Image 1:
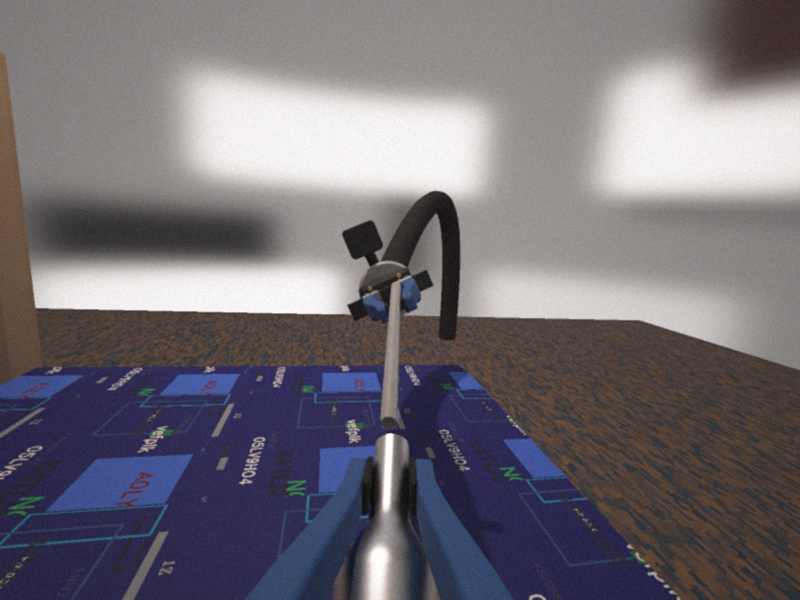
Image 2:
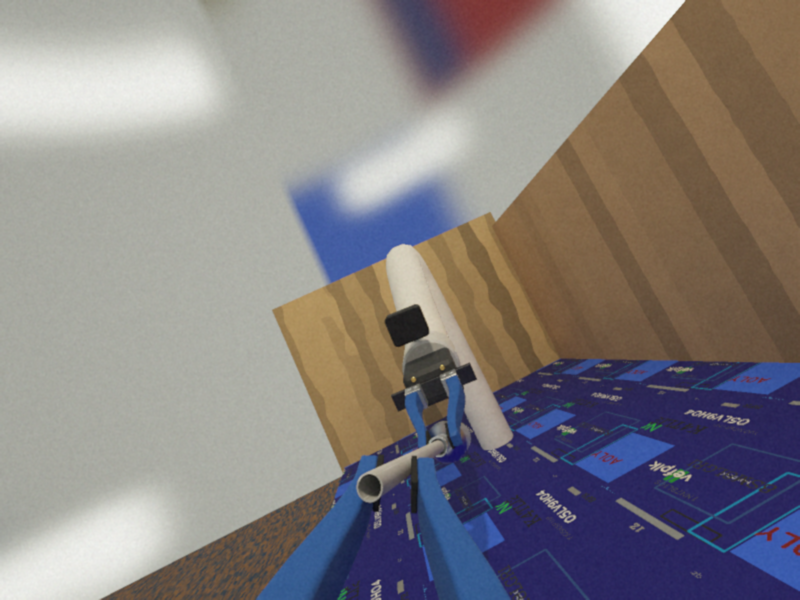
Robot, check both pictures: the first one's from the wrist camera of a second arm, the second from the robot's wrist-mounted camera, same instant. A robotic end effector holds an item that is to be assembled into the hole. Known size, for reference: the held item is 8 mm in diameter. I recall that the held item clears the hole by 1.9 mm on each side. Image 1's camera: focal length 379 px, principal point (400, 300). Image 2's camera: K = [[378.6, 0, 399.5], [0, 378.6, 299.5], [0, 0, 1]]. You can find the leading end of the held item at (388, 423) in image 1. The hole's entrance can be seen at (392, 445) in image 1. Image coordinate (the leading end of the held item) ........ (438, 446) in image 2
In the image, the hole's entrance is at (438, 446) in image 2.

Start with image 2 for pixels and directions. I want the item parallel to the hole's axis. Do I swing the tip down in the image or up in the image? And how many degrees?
0°
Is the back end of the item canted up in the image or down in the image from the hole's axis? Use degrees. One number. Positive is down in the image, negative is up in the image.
0
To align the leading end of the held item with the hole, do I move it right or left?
Left
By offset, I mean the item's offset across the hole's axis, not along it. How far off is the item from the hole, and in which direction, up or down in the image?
1.1 mm up
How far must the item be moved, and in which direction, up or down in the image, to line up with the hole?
1.1 mm down
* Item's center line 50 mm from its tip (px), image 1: (391, 361)
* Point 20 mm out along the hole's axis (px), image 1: (393, 413)
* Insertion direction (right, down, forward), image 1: [-0.01, 0.43, -0.90]
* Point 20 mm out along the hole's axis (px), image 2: (434, 449)
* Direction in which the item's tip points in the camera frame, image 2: [0.22, 0.29, 0.93]
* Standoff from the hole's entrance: 13.2 mm
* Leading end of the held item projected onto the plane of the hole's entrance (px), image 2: (440, 445)
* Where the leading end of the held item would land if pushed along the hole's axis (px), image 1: (387, 445)
